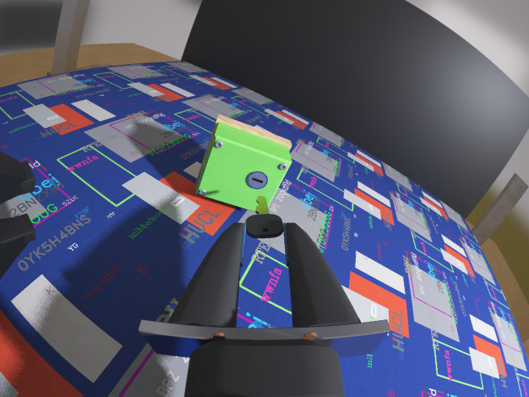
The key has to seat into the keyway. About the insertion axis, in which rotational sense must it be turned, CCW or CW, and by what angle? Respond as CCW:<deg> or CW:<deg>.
CW:23

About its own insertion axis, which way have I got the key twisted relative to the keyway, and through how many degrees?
Counterclockwise, through 23 degrees.

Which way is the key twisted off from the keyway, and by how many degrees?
Counterclockwise, 23°

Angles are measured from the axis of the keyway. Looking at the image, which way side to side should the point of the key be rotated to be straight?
Right

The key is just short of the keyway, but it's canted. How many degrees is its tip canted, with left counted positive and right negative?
+3°

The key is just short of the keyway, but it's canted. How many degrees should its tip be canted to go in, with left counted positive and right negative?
-3°

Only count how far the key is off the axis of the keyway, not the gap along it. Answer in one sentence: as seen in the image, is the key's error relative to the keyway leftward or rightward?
Its error is rightward.

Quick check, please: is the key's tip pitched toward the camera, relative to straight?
No
